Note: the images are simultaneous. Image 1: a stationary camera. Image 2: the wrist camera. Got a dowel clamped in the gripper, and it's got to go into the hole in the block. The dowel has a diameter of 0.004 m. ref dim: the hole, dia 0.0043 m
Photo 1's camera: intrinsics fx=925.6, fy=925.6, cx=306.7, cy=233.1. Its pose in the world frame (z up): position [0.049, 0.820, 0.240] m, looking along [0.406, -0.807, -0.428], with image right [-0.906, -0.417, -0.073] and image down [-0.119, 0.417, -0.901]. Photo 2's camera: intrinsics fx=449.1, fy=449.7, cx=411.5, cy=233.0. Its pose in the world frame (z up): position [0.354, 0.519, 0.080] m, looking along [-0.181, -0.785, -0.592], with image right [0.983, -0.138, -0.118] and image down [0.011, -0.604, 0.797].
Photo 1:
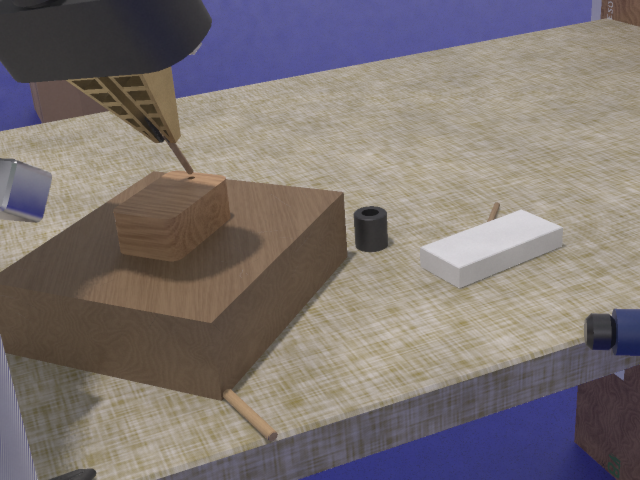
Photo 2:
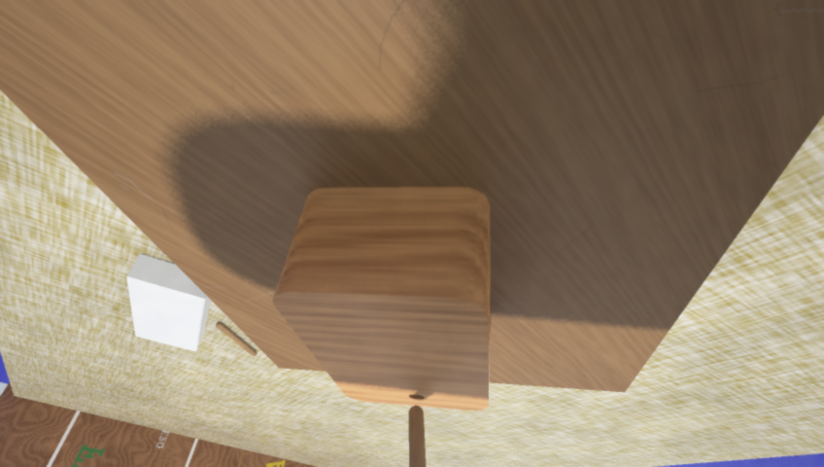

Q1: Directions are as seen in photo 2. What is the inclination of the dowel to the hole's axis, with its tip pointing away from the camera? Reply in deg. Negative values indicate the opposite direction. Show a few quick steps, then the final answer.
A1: If it were straight, the dowel would be seen about 75° from end-on
It's seen about 50° from end-on
Its tail end leans 75 - 50 = 25° nearer to the camera, so its tip points further from the camera
Final answer: 25
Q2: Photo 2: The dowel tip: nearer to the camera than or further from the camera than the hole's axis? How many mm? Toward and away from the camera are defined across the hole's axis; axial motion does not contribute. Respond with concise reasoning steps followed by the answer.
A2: Photo 2: tip at (415, 407), hole at (416, 396)
Photo 1: tip at (191, 173), hole at (191, 177)
Let g be the gap along the axis, d the offset away from photo 2's camera, and s the offset to the right in photo 2
s ≈ 0.1 mm
In photo 2 it looks 2.6 mm out along the axis: 0.96 g + 0.29 d = 2.6
In photo 1 it looks 0.5 mm across the axis (right is positive): 0.69 d - 0.73 s = 0.5
Solving: g = 2.5 mm, d = 0.8 mm
Final answer: Further, 0.8 mm
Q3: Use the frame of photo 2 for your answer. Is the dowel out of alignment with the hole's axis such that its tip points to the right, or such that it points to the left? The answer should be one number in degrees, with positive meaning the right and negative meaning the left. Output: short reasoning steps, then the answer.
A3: Tip at (415, 407)
10 mm back along its center line: (416, 440)
If it were straight, that would be at (411, 447)
The difference has a component of 4.5 px to the right
At about 4.0 px/mm, that's 4.5 / 4.0 = 1.1 mm
Its tail end leans asin(1.1 / 10) = 6° that way, so its tip points to the left
Final answer: -6
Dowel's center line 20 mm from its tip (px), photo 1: (175, 148)
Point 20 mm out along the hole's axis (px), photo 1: (186, 145)
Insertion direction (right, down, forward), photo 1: [0.07, 0.90, 0.43]
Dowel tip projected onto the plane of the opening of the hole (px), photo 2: (416, 398)
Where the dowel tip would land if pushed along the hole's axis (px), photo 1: (192, 177)
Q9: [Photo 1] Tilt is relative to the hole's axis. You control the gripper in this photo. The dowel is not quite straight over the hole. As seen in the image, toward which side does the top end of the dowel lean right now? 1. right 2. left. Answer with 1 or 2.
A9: 2
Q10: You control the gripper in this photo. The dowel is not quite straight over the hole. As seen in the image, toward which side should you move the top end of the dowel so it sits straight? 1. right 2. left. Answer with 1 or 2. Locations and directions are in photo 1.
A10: 1
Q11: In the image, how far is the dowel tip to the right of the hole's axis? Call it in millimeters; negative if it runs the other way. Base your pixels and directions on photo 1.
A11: 0.5
